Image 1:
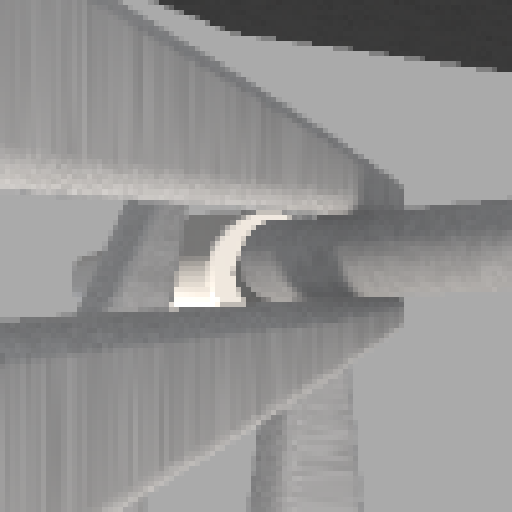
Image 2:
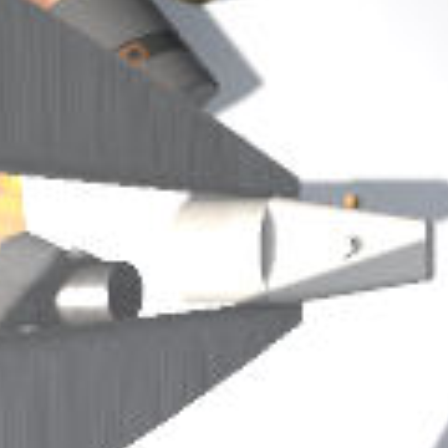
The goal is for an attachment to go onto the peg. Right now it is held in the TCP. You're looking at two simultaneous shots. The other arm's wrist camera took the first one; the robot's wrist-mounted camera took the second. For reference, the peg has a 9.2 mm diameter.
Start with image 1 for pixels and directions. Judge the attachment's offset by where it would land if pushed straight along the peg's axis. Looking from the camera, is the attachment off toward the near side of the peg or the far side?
Far side

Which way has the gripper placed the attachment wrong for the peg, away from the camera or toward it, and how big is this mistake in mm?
Away from the camera, 5.8 mm.

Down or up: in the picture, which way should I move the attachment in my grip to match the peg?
up

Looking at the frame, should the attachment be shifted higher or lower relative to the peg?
Higher
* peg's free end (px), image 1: (278,260)
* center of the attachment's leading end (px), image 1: (272,273)
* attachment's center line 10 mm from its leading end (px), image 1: (219,275)
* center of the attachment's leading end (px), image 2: (193,251)
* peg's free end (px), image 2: (125,293)
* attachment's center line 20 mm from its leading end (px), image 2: (336,250)
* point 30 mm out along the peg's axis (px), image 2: (338,291)
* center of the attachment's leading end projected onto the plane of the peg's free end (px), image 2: (124,252)
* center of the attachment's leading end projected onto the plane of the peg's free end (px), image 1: (325,270)

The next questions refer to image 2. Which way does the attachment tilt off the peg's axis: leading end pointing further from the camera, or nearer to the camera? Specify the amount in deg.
1 degree nearer
